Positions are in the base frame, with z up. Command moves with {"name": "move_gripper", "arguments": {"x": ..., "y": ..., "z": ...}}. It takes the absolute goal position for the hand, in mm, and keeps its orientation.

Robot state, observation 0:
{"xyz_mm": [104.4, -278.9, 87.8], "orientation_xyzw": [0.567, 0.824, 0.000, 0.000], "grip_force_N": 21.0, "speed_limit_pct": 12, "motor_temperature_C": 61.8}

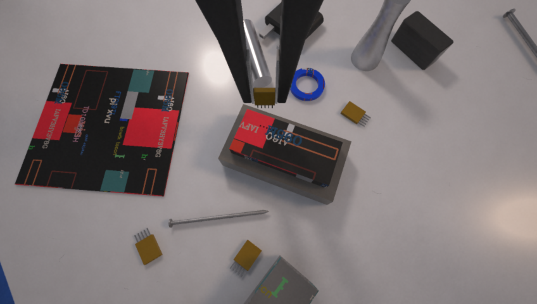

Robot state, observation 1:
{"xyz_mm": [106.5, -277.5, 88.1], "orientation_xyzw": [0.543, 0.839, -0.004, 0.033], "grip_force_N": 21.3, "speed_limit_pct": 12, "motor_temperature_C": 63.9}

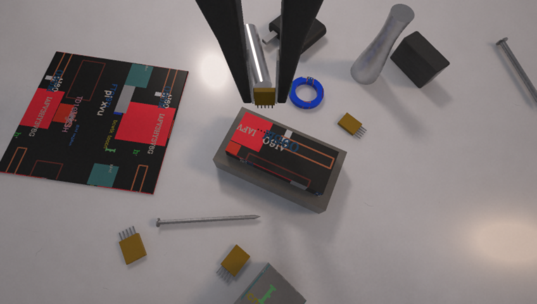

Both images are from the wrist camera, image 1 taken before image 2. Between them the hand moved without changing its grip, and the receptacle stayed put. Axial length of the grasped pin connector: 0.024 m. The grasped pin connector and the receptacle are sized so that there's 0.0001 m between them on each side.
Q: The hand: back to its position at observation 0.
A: {"name": "move_gripper", "arguments": {"x": 104.4, "y": -278.9, "z": 87.8}}

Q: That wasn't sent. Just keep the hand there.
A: {"name": "move_gripper", "arguments": {"x": 106.5, "y": -277.5, "z": 88.1}}
